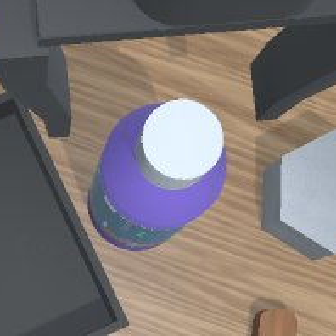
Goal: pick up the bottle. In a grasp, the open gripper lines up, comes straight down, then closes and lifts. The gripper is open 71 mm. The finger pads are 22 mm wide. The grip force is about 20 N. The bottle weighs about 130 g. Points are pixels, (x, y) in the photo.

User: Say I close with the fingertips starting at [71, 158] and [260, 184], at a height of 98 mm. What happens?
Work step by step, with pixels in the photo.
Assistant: Way in: clear.
The fingers overlap it by 23 mm from their tips.
Width at the pads: 31 mm
Once gripped, the pads press on it about 30° from head-on.
Weight: about 130 g
Center of mass: [151, 181], 5 mm horizontally from the middle of where it's gripped
The pads can hold that.
Answer: It's held firmly, and lifts cleanly.
